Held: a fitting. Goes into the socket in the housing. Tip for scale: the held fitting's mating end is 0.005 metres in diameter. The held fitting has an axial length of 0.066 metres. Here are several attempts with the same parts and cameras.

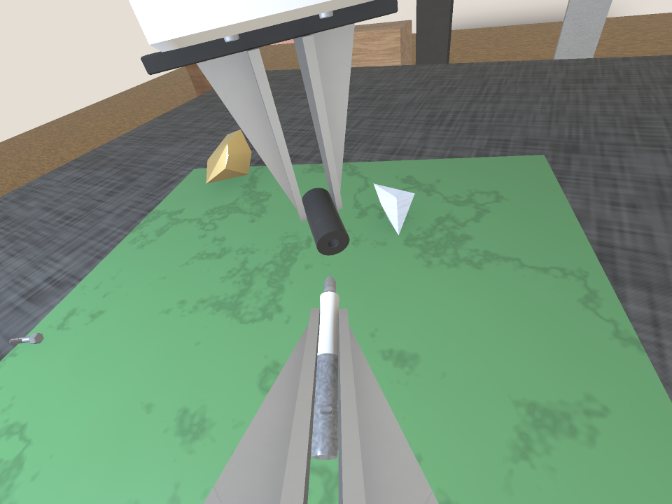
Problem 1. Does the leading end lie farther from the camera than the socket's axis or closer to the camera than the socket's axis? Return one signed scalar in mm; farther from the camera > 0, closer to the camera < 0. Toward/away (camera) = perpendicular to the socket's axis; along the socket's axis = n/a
-6.0

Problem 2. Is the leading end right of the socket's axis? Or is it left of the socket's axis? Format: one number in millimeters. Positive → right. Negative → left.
-6.9
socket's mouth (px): (333, 243)

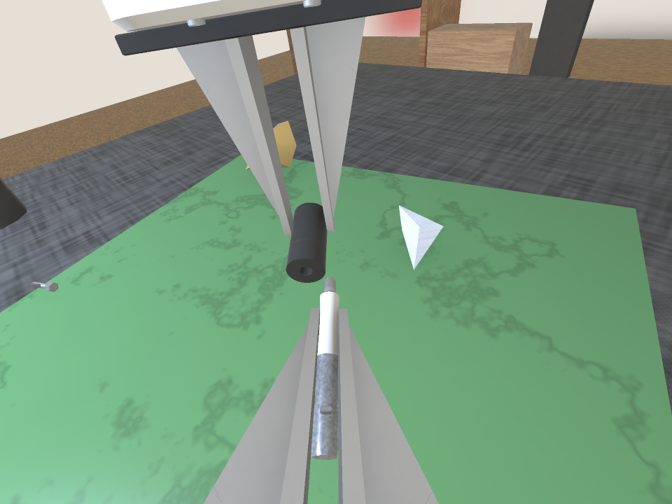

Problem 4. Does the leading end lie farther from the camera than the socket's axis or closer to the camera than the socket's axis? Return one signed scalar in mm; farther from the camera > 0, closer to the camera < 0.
2.0

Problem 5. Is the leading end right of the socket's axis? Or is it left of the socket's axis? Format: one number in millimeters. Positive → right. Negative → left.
10.7
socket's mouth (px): (305, 271)

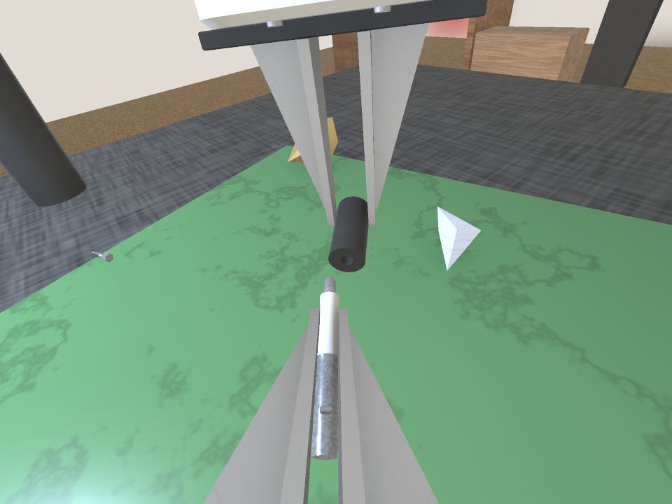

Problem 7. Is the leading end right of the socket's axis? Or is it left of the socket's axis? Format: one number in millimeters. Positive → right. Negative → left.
-6.0
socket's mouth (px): (346, 260)

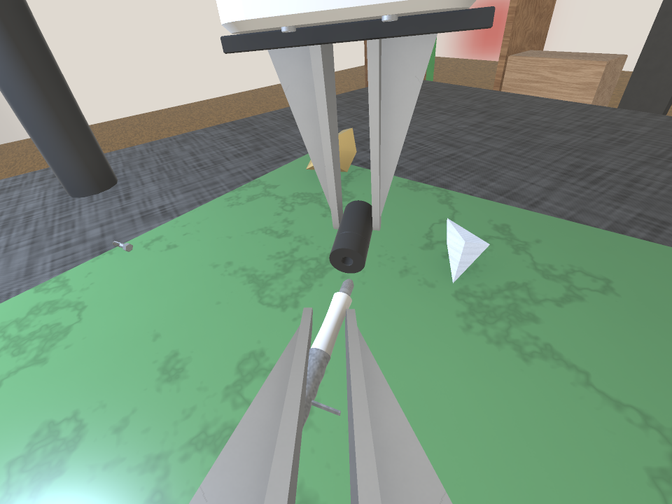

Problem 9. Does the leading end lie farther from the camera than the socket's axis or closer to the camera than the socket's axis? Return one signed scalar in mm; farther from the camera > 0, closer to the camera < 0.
-1.3

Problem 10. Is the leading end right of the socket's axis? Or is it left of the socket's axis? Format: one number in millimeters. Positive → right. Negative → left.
3.4
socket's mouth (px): (346, 261)

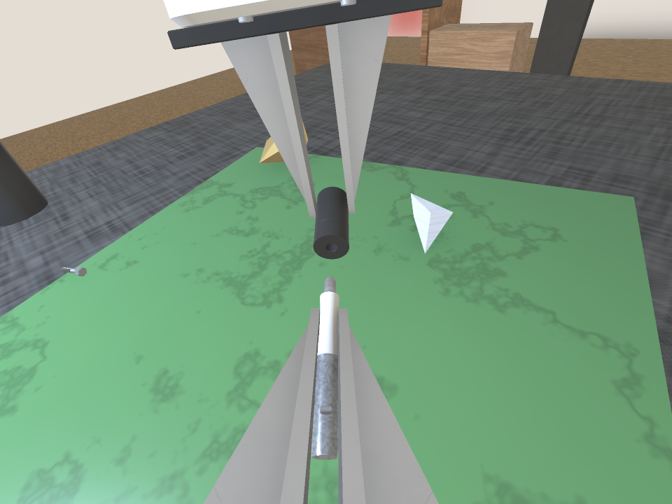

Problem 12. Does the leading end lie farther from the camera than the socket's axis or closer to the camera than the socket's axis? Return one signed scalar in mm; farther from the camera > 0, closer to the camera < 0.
0.0

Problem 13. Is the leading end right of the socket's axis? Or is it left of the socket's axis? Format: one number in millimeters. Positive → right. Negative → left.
0.0
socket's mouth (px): (331, 247)

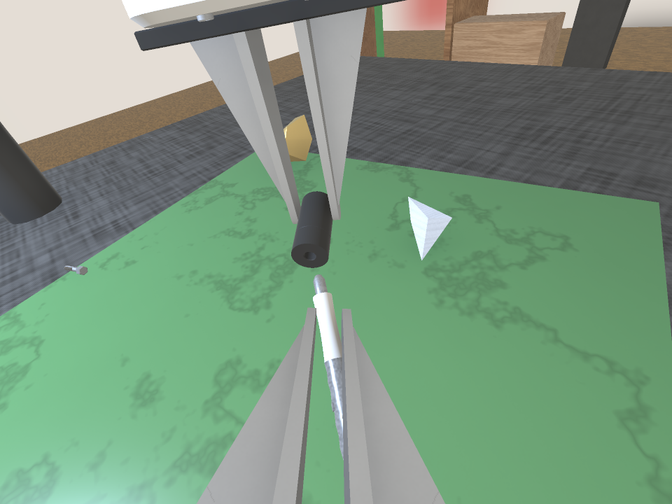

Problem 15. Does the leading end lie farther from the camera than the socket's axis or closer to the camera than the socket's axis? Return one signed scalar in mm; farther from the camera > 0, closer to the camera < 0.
-0.8

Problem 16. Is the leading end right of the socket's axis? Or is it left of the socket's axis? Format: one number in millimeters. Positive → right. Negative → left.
4.8
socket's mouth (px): (309, 256)

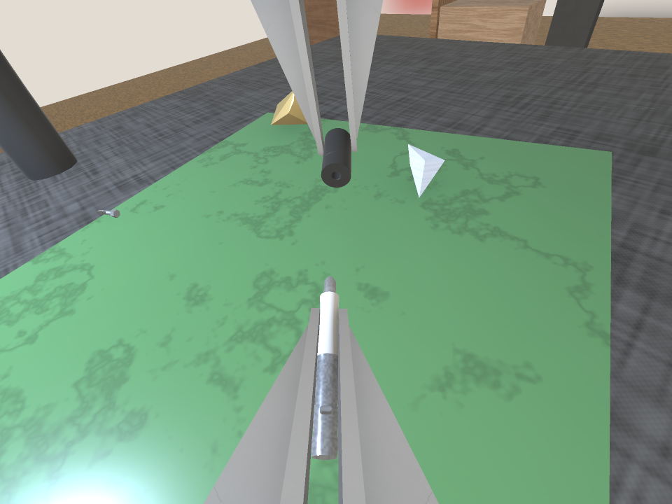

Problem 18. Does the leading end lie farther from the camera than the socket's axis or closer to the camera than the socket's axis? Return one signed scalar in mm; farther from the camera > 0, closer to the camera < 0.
2.0
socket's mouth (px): (336, 175)

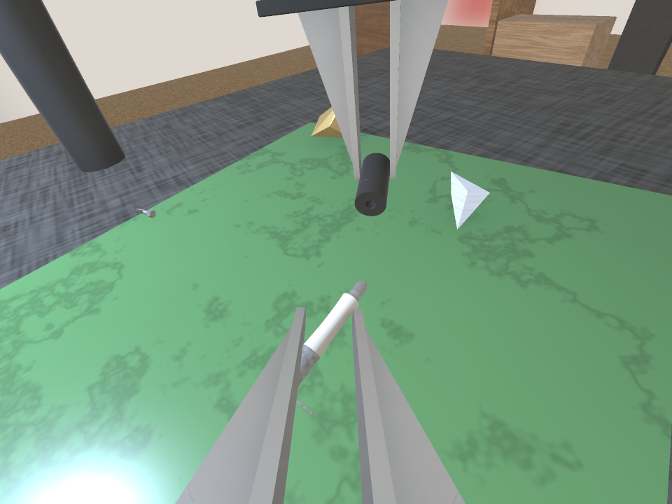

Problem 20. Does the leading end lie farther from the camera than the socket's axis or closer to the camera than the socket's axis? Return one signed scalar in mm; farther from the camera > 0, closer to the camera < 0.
-2.4

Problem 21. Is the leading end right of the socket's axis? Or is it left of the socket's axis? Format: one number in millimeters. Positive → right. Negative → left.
2.7
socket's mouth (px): (370, 204)
